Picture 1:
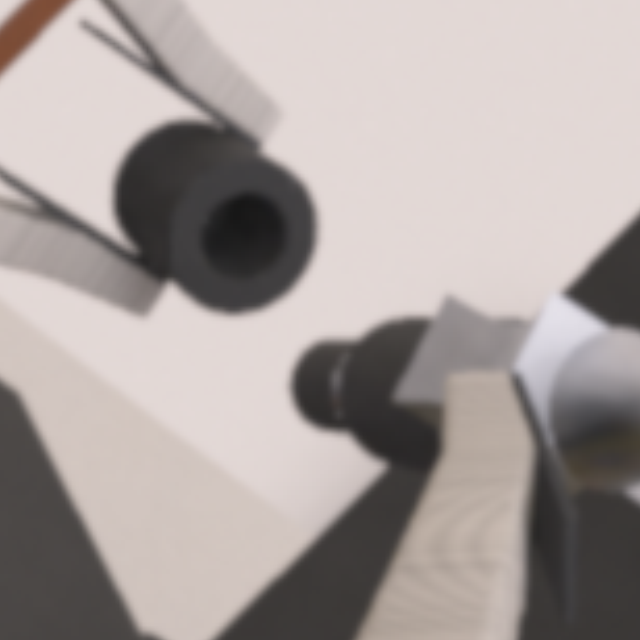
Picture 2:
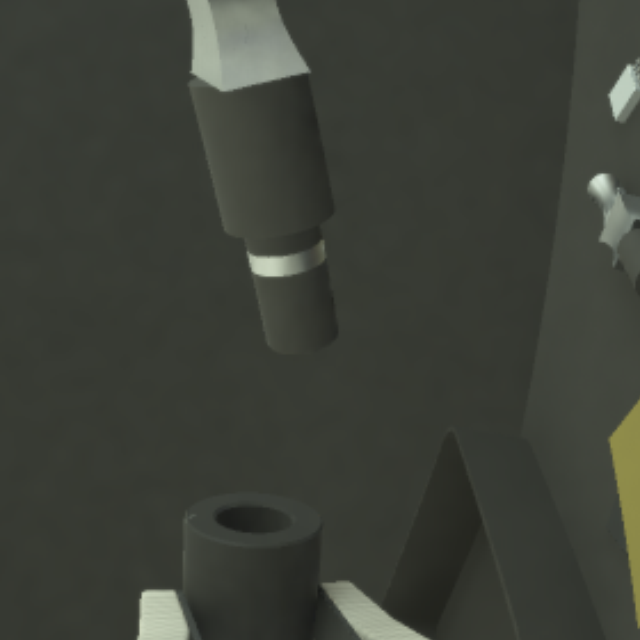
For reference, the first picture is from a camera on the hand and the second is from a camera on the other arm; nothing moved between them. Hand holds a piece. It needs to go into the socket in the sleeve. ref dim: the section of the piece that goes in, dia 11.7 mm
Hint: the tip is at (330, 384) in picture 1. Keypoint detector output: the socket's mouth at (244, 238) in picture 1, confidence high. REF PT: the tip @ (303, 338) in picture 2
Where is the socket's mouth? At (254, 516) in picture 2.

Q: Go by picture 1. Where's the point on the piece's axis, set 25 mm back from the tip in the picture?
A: (424, 393)
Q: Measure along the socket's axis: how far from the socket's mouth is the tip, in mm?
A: 27.2 mm
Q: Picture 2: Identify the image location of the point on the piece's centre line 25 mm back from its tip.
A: (273, 189)
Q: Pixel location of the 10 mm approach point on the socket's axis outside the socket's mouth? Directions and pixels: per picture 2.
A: (257, 457)
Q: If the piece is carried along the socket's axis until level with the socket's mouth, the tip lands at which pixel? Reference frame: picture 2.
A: (294, 498)
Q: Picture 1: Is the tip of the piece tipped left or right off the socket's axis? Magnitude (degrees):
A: 2° left
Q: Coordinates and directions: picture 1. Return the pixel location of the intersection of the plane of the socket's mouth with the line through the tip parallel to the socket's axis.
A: (248, 316)
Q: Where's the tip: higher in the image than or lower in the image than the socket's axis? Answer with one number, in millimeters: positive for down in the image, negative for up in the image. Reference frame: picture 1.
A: +11.3
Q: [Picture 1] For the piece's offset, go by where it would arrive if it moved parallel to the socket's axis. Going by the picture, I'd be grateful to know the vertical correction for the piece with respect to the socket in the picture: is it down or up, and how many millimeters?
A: Up, 11.3 mm
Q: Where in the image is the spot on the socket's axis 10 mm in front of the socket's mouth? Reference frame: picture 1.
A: (273, 259)
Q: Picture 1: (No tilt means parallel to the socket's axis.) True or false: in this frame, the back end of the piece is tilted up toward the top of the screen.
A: True
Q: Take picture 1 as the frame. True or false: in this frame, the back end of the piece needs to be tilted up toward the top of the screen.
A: False
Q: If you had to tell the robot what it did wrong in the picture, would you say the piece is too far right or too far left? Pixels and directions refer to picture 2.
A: I'd say it's too far right.
